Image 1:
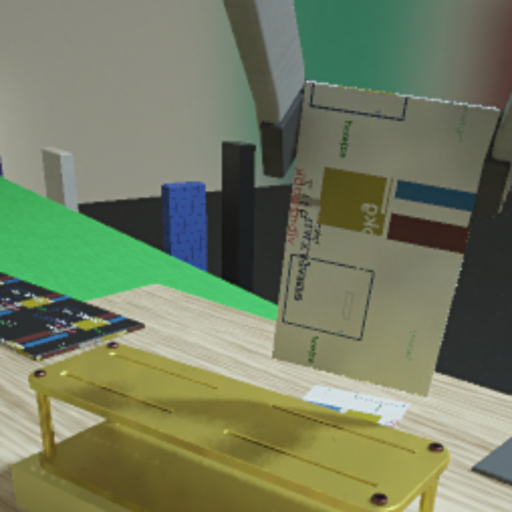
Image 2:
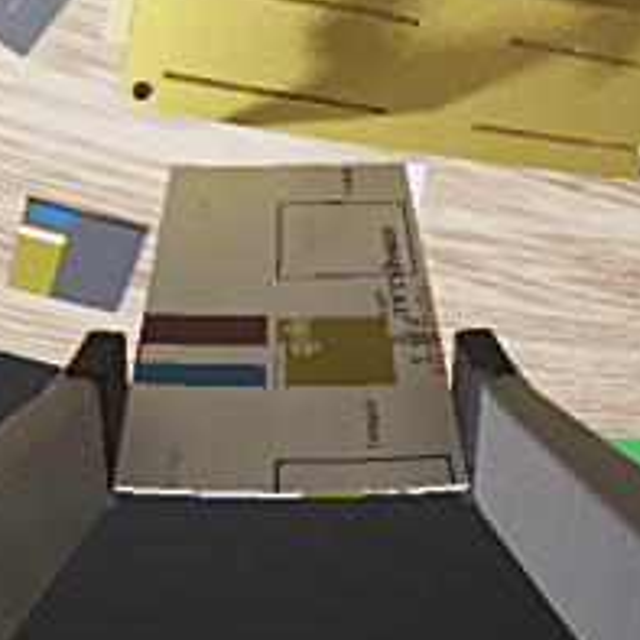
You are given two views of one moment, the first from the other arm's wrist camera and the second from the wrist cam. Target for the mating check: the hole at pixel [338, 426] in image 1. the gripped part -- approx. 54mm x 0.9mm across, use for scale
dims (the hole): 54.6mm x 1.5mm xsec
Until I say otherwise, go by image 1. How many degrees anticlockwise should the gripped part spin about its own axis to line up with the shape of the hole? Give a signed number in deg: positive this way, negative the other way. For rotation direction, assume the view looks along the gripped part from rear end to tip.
-15
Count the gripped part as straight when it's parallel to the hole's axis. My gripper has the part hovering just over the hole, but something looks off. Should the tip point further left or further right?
Further right.
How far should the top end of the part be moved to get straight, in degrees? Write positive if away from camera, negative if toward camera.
+3°
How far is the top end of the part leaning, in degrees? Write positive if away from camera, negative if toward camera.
-3°
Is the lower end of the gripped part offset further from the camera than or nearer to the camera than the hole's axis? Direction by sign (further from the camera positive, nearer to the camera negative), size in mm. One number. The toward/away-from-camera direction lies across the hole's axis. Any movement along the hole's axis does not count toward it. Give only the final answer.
10.8
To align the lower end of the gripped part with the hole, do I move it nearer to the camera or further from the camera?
Nearer
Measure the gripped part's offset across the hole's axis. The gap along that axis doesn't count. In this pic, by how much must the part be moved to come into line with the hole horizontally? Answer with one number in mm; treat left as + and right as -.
+1.5 mm
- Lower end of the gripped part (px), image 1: [347, 377]
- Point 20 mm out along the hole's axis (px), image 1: [343, 370]
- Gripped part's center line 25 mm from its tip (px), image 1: [360, 306]
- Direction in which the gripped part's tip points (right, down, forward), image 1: [-0.10, 0.84, 0.53]
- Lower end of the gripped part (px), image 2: [288, 166]
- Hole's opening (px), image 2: [279, 95]
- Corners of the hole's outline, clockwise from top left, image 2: [169, 72], [384, 110], [382, 115], [168, 78]
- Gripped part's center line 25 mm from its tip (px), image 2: [289, 238]
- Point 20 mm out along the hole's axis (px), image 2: [287, 146]
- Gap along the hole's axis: 13.4 mm
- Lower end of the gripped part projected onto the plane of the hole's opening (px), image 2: [283, 132]
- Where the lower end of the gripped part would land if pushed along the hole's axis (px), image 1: [344, 413]
